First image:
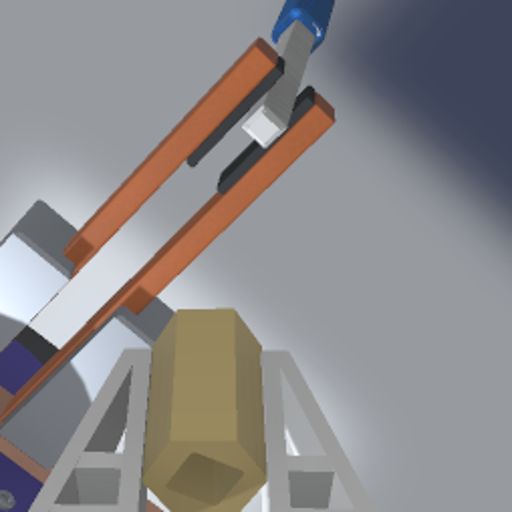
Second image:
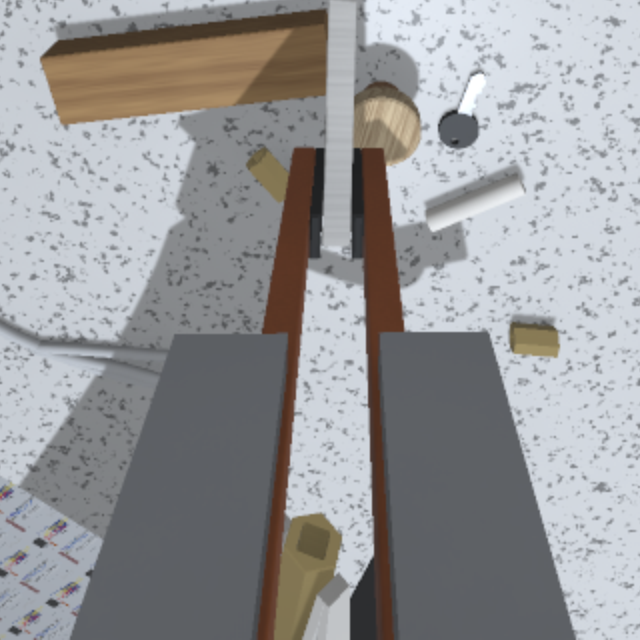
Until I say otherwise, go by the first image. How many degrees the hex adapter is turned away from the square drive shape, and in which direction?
11.9° counterclockwise

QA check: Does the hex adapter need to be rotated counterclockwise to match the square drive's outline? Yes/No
No

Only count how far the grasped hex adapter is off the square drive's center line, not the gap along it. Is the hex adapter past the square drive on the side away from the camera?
Yes

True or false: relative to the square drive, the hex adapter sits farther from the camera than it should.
True

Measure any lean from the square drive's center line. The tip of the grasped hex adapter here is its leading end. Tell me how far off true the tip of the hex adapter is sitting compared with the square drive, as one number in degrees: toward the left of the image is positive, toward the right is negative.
11.0°

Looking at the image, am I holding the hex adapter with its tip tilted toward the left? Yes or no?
Yes

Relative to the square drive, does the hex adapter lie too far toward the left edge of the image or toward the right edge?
It lies too far toward the right edge.

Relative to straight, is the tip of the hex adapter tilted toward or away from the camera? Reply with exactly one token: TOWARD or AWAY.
TOWARD

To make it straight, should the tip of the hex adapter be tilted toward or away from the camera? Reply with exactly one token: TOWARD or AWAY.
AWAY
